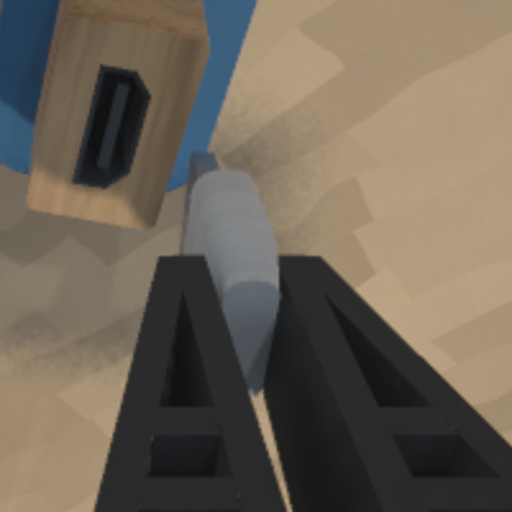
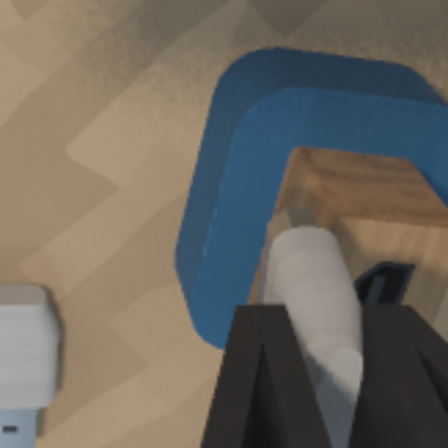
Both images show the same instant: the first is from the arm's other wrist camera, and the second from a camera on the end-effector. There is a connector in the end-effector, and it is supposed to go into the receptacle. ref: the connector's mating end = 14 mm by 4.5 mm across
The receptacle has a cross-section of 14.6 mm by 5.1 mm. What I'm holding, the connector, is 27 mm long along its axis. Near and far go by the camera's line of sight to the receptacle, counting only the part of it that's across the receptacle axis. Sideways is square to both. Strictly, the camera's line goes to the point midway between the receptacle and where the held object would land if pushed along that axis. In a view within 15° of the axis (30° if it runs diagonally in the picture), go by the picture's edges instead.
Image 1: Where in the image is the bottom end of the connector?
(203, 202)
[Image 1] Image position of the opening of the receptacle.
(112, 131)
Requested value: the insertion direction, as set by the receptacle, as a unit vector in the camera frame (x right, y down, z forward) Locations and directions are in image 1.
[0.08, -0.64, 0.77]
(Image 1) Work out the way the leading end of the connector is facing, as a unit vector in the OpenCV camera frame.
[0.00, -0.61, 0.80]
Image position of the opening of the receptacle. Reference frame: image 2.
(368, 319)
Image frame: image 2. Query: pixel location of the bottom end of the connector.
(282, 260)
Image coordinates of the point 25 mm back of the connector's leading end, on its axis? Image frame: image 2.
(321, 400)
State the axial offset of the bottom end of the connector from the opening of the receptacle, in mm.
0.5 mm
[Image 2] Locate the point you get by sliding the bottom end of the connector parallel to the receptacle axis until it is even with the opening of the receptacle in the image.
(281, 257)
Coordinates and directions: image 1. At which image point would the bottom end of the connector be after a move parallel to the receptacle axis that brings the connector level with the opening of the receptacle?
(202, 199)
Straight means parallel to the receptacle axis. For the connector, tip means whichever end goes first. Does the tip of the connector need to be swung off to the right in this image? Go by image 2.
No.
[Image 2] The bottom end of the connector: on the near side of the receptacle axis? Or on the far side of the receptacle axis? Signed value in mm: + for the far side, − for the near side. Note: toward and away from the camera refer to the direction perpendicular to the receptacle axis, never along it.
-13.4
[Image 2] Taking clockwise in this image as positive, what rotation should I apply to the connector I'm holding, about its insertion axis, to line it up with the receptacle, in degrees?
+9°
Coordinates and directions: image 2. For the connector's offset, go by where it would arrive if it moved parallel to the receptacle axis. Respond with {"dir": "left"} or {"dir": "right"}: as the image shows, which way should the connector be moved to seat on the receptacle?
{"dir": "right"}
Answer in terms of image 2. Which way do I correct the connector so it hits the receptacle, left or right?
right
